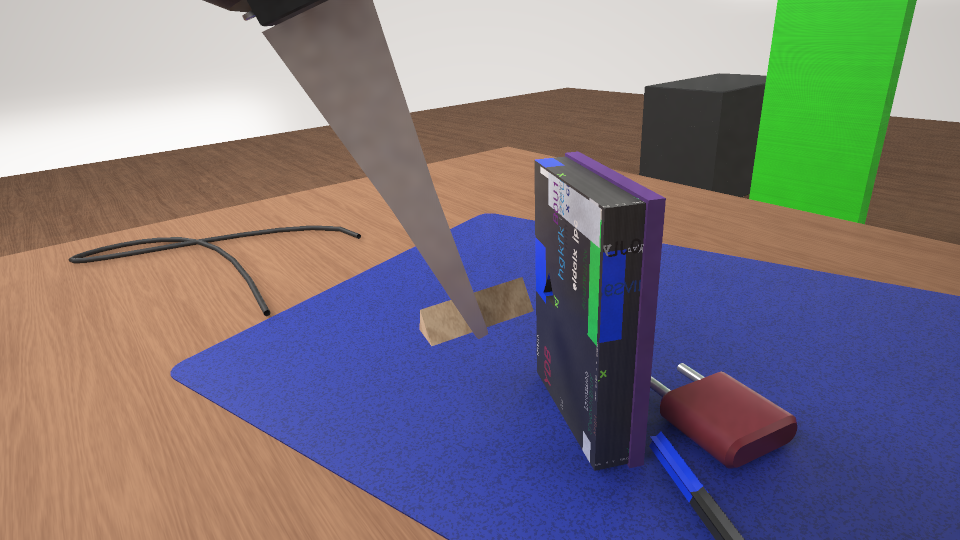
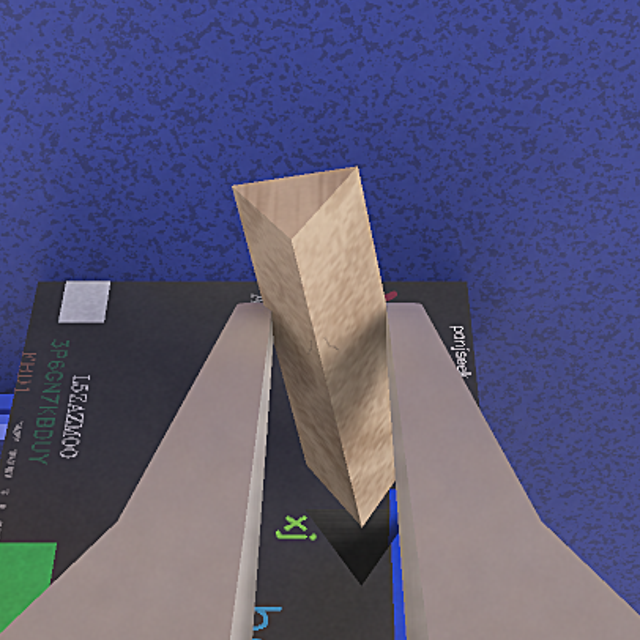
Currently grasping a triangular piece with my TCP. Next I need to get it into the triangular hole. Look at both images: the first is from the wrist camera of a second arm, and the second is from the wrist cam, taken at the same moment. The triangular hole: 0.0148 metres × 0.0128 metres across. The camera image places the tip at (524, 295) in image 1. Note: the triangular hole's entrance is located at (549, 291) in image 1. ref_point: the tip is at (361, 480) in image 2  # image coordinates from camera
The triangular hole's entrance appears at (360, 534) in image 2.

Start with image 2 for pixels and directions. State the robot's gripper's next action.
Swing the triangular piece's back end 11° right and 4° towards the camera, pivoting on its tip. Then push it straight in.
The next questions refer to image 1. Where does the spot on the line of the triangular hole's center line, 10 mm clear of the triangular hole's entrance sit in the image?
(525, 294)
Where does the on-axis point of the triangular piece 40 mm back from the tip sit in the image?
(432, 325)
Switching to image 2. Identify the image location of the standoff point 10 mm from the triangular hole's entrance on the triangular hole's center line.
(361, 483)
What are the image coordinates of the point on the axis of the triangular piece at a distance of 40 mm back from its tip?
(299, 223)
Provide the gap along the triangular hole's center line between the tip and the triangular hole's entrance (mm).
11 mm
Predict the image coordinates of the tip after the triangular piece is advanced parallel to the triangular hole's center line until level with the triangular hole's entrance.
(360, 533)
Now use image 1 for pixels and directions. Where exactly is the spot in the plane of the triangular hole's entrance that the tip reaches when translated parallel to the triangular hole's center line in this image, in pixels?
(549, 291)
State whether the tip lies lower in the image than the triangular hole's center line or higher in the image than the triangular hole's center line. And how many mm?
0 mm
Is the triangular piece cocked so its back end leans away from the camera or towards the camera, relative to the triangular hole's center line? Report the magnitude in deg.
Towards, 7°
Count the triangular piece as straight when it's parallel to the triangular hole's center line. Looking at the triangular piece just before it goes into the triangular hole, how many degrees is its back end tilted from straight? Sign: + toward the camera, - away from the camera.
+7°
